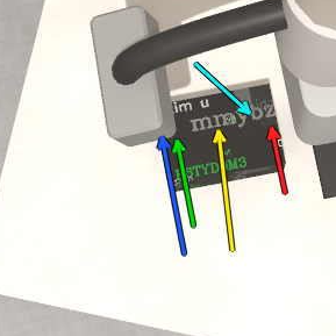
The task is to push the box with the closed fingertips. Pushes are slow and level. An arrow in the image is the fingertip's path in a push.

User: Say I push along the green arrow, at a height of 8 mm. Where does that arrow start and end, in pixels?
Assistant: From (193, 226) to (177, 141)

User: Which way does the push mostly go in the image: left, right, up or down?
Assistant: up

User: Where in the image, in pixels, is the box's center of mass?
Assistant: (219, 138)

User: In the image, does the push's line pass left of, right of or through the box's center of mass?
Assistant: Left of it

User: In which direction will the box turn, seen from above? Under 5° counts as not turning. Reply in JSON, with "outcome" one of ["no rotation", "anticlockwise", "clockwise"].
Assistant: {"outcome": "clockwise"}
